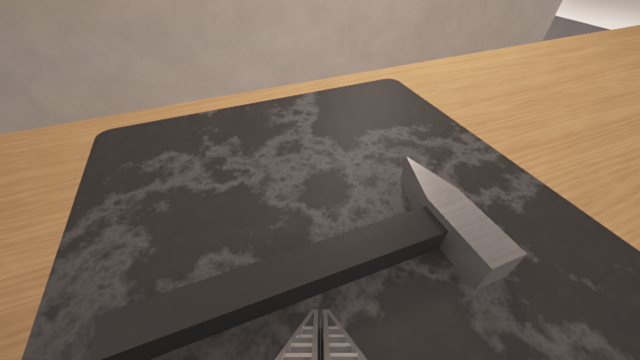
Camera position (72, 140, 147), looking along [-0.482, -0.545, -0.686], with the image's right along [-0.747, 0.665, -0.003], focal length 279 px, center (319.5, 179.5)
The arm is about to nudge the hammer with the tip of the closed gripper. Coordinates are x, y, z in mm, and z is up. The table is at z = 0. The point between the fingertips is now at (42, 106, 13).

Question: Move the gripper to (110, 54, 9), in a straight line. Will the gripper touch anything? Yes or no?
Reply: Yes

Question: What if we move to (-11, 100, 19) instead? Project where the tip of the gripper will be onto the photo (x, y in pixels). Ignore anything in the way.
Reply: (387, 243)
